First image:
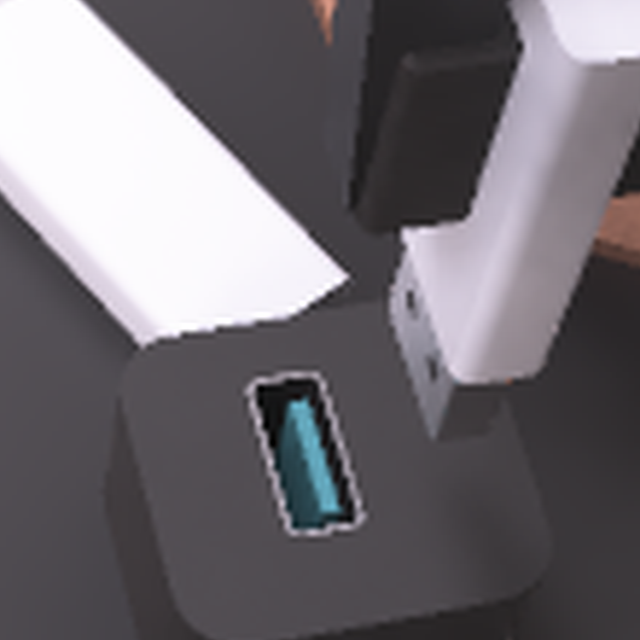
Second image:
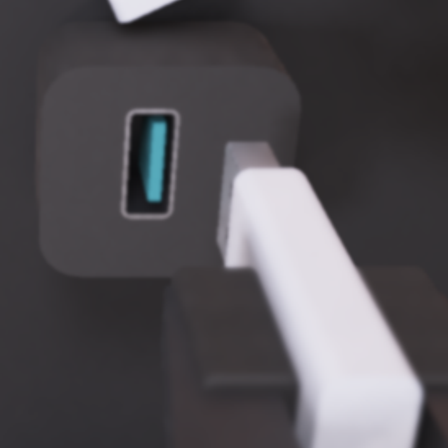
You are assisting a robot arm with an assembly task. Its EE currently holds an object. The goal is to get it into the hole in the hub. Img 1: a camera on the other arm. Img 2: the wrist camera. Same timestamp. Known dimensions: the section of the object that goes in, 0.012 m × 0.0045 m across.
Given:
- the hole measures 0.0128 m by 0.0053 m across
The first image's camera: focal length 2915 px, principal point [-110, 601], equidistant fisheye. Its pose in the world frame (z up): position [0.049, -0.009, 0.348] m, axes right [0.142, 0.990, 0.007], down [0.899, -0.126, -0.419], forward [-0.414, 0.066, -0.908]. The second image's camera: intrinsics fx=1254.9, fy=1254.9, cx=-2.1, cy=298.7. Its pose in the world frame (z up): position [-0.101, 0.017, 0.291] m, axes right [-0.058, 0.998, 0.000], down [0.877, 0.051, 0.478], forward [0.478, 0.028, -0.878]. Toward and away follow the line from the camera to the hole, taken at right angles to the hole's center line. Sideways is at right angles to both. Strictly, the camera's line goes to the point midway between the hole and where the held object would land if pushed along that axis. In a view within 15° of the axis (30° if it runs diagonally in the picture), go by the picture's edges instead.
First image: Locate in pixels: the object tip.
[438, 369]
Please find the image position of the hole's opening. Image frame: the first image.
[305, 452]
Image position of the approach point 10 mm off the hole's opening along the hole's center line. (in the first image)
[323, 388]
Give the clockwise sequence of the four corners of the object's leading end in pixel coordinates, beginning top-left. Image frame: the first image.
[386, 304], [443, 295], [490, 435], [431, 445]
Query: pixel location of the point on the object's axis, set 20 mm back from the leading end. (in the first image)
[488, 224]
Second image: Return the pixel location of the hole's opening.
[149, 164]
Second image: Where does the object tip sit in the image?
[242, 192]
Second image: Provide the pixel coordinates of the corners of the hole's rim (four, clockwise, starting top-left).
[130, 112], [176, 112], [168, 215], [124, 215]
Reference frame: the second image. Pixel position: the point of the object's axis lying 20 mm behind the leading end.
[277, 277]
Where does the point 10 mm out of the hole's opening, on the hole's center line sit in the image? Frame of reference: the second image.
[159, 200]
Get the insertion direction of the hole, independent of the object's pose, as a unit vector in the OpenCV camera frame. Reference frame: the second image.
[0.00, -0.48, 0.88]
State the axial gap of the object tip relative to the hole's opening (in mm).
9.0
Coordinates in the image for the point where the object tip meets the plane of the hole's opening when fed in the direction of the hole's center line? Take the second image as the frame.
[228, 161]
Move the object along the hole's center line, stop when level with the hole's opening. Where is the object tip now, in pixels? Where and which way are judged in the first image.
[417, 427]
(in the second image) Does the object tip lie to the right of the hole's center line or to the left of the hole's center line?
right
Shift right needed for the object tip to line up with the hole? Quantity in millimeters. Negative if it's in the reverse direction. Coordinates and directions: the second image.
-8.6
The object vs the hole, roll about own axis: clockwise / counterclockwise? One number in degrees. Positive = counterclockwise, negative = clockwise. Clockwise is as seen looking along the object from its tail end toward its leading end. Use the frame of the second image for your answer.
0
